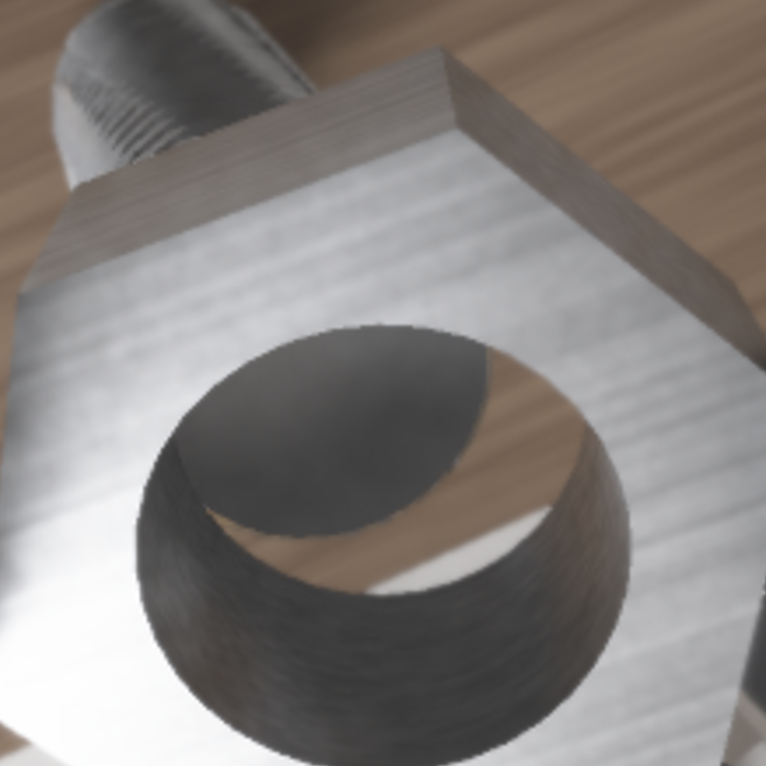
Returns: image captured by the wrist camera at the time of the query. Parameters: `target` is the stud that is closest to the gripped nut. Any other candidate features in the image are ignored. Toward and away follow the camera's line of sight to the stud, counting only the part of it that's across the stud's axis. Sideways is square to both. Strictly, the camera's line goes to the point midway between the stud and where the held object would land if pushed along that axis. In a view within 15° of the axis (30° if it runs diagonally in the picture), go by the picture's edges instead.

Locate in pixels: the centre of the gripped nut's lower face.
(379, 407)
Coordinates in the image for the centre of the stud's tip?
(319, 379)
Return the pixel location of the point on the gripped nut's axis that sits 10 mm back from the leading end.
(381, 490)
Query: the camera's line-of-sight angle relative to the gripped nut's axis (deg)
21.7
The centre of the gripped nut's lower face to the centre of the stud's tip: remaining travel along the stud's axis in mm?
5.1 mm
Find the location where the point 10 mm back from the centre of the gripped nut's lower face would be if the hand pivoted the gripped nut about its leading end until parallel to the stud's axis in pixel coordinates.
(427, 487)
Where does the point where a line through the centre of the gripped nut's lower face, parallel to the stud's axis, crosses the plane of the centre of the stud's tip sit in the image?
(358, 372)
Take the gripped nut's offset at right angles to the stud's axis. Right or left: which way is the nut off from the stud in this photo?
It's off to the right.
